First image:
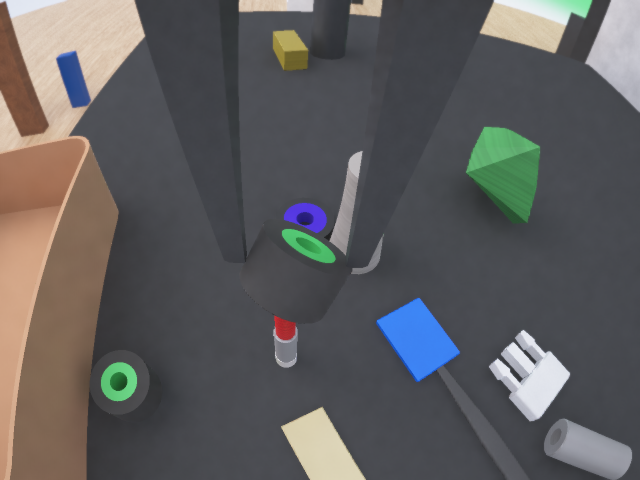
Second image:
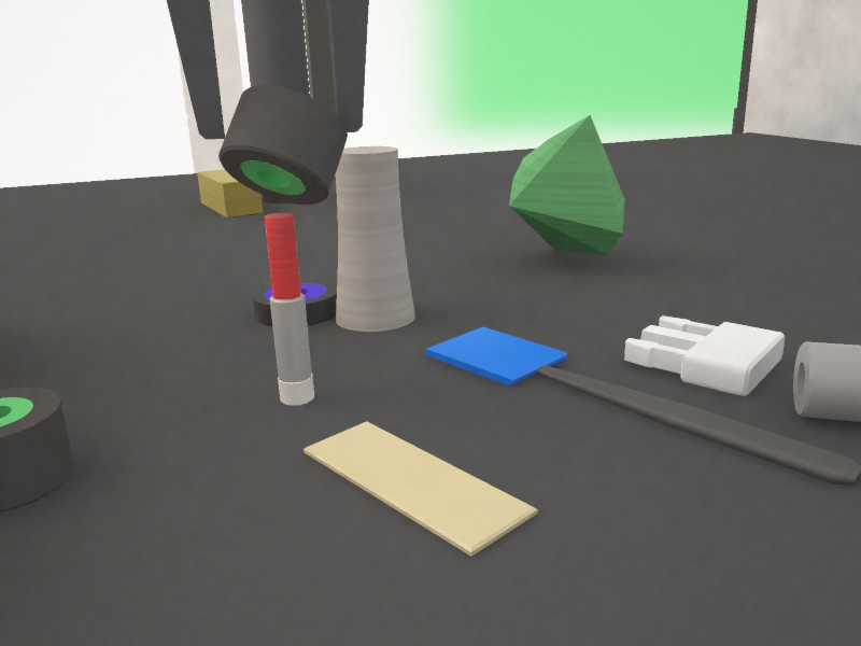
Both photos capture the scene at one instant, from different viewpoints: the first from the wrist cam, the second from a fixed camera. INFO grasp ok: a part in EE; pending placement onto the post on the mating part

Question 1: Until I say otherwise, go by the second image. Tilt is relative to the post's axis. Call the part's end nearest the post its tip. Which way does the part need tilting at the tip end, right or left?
Right

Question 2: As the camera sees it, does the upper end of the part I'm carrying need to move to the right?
No

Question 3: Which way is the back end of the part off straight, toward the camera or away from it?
Away from the camera, by 32.1°.

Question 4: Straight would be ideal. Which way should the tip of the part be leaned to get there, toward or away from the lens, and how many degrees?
Away from the lens, 32.1°

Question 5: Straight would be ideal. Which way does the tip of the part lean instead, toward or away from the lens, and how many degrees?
Toward the lens, 32.1°

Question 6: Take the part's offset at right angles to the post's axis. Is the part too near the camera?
Yes
